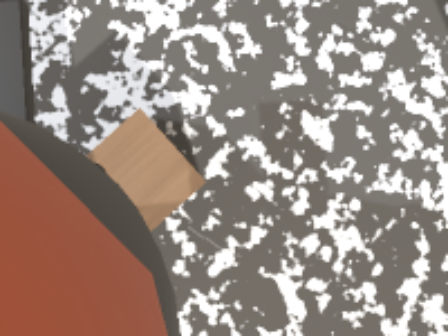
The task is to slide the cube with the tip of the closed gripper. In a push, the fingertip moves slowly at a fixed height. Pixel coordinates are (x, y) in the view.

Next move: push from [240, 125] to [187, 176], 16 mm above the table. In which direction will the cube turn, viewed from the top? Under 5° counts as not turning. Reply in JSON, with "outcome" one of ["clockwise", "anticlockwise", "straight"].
{"outcome": "clockwise"}
